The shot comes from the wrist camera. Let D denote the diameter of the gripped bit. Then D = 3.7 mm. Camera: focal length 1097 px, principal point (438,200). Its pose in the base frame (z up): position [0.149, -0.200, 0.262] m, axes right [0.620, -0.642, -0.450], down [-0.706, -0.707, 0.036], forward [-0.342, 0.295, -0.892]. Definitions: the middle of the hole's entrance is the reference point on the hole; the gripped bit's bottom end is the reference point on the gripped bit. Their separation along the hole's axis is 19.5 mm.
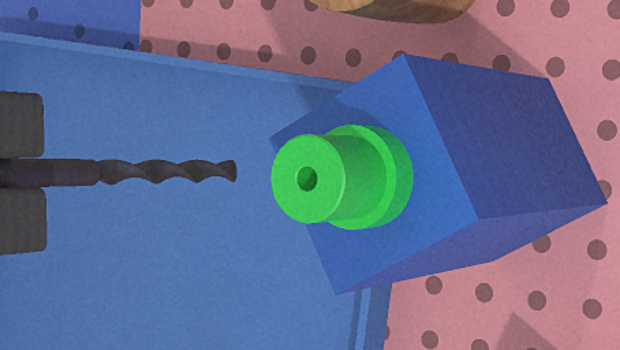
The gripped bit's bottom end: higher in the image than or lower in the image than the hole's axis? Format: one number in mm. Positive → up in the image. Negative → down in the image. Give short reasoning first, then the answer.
Leading end at (232,171), hole at (306,178)
Gap along the axis ≈ 19.5 mm
Pushed straight in, it lands at (300,169)
Its miss has a component of 9.4 px up in the image
Scale that way ≈ 5.65 px/mm
Offset = 9.4 / 5.65 = 1.7 mm
Final answer: 1.7
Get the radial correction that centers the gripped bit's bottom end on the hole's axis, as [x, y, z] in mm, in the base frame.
[-0.4, -1.9, 0.0]
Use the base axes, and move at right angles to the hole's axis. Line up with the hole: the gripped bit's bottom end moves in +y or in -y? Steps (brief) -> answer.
Move down in the image ≈ 1.7 mm, along [-0.70, -0.72, 0.00]
Move away from the camera ≈ -1.1 mm, along [-0.72, 0.70, 0.00]
y: 1.7 × -0.72 + -1.1 × 0.7 = -2.0 mm
Final answer: -y
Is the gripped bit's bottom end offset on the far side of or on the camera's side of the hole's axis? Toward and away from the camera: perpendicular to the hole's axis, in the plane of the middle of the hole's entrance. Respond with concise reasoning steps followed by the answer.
Leading end at (232,171), hole at (306,178)
Gap along the axis ≈ 19.5 mm
Pushed straight in, it lands at (300,169)
Its miss has a component of 5.0 px away from the camera
Scale that way ≈ 4.72 px/mm
Offset = 5.0 / 4.72 = 1.1 mm
Final answer: far side
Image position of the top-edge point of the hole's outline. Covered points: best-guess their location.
(305,166)
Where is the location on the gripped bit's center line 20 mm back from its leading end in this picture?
(147,171)
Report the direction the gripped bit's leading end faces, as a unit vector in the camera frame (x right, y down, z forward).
[0.45, -0.03, 0.89]
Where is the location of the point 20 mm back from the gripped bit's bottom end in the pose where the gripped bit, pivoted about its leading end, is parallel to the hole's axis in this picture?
(148,172)
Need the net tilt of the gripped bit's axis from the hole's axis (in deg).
0
